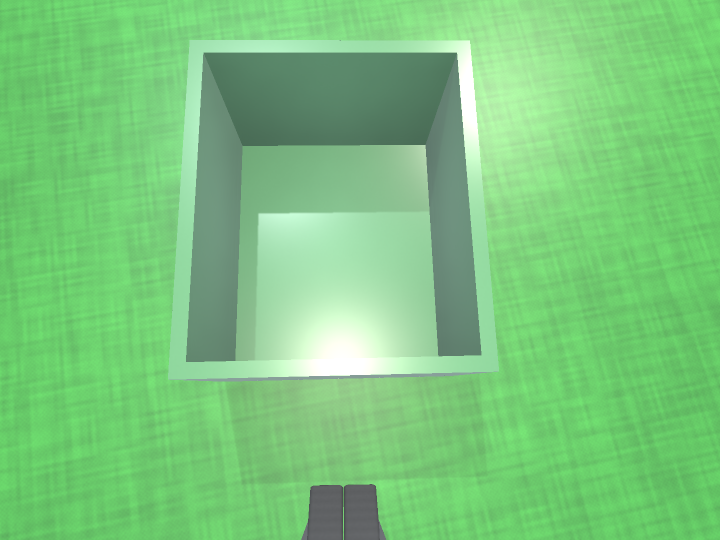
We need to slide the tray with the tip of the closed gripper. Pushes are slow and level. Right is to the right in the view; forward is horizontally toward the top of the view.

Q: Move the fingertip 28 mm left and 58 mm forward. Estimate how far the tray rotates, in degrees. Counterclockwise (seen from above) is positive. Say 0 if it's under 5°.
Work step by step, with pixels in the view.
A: The push goes from (343, 493) to (252, 285).
In the view, it goes mostly up.
The center of mass is at (335, 233). Projected to the push's height, it's at (334, 224).
The push's line passes left of the center of mass.
Pushing up, left of the center of mass, turns it clockwise.
Answer: -18
